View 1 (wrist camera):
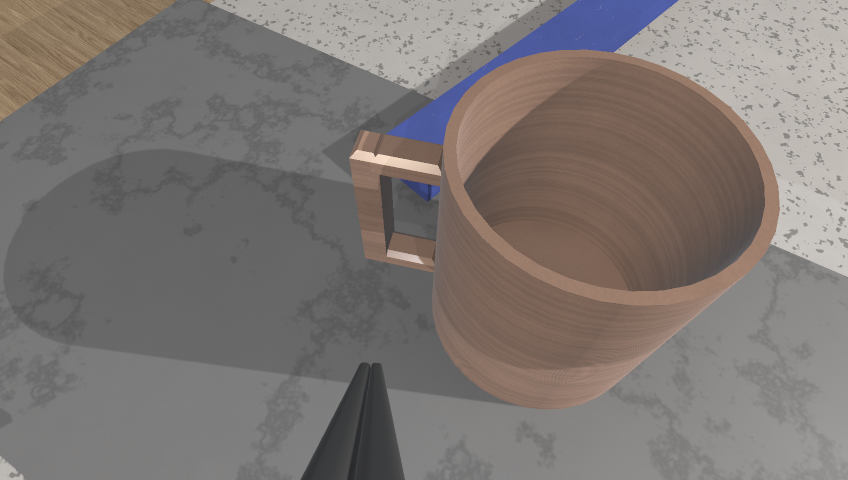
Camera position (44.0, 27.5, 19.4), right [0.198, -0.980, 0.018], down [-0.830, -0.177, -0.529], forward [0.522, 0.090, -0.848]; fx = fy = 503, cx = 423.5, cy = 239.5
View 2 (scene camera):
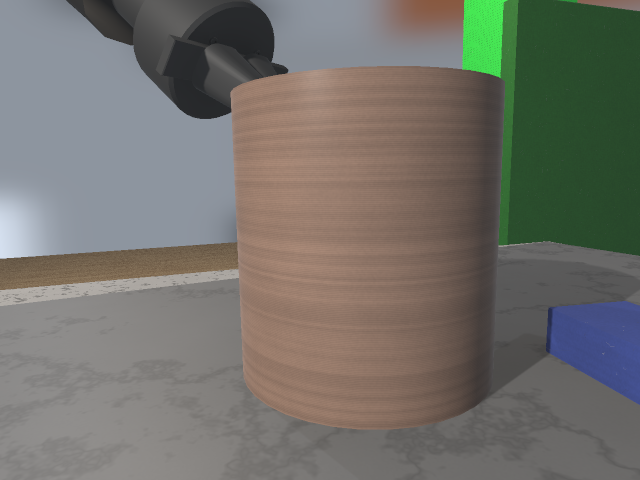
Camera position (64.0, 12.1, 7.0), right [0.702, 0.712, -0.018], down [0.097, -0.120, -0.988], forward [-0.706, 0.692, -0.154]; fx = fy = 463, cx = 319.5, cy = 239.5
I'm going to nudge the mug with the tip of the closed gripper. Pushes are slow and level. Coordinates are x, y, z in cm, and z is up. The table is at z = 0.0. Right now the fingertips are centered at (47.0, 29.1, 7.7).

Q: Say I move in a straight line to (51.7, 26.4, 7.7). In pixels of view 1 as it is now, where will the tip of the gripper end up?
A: (509, 237)

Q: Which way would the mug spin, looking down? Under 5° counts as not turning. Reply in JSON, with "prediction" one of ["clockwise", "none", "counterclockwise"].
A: {"prediction": "none"}

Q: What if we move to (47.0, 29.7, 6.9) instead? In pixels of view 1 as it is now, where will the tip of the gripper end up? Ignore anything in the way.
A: (349, 392)

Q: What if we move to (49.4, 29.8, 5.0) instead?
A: (376, 331)
